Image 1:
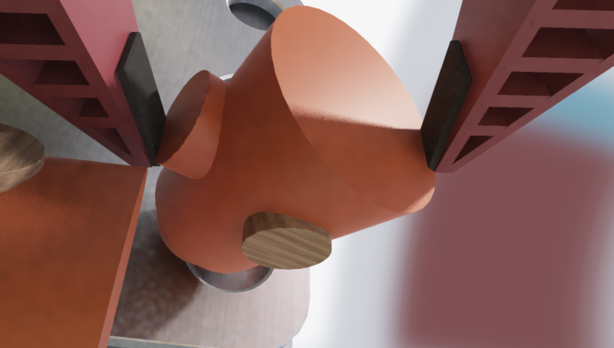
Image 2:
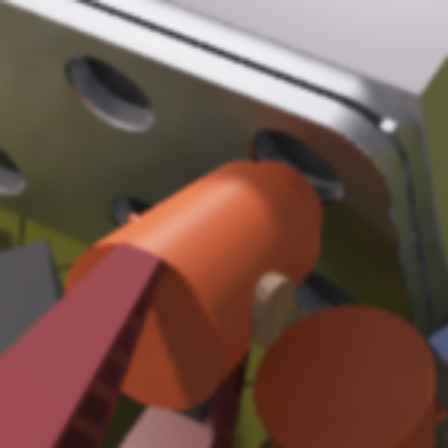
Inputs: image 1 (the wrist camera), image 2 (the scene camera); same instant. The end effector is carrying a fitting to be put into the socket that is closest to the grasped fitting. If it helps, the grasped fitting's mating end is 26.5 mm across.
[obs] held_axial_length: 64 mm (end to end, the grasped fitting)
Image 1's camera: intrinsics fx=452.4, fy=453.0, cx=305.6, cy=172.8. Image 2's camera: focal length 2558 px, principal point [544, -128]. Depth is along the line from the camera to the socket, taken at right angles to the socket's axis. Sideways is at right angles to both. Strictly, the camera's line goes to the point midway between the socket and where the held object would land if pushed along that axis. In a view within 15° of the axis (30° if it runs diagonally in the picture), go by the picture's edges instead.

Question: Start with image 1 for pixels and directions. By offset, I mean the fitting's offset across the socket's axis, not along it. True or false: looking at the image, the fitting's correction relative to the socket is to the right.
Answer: True
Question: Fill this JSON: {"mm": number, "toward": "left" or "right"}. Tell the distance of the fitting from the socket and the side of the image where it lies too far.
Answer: {"mm": 11.7, "toward": "left"}
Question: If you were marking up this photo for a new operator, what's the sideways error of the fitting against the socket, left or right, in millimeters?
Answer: Left, 11.7 mm
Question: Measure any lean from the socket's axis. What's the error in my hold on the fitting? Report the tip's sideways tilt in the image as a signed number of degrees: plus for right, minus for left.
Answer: -19°
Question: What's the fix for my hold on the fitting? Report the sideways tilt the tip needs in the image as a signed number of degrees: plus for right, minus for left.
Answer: 19°
